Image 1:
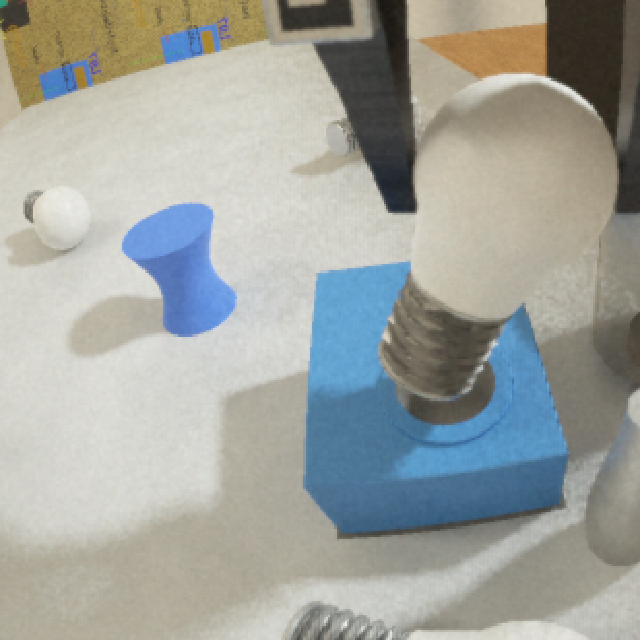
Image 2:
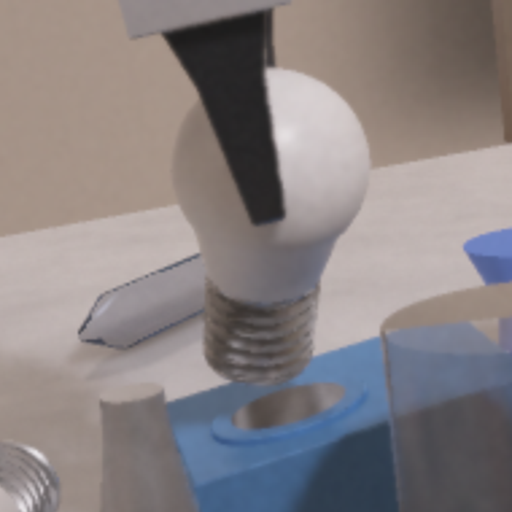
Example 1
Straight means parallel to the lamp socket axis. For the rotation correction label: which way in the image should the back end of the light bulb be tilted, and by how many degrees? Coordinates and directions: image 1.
Left, 29°
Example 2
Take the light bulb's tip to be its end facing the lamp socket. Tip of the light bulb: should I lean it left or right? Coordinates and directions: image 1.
Right.
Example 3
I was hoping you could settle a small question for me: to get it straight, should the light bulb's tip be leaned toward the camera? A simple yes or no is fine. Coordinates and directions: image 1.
No
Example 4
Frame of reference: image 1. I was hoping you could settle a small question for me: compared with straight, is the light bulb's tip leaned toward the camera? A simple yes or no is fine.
Yes
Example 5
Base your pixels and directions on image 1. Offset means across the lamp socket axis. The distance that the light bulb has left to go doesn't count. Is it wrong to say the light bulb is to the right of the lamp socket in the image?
Yes
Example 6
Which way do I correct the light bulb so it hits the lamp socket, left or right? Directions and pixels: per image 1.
right
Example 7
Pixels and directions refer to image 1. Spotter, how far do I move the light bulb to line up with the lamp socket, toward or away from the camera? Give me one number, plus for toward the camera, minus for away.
-2.9 mm
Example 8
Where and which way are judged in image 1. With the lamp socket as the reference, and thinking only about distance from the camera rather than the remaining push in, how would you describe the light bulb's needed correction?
Further from the camera
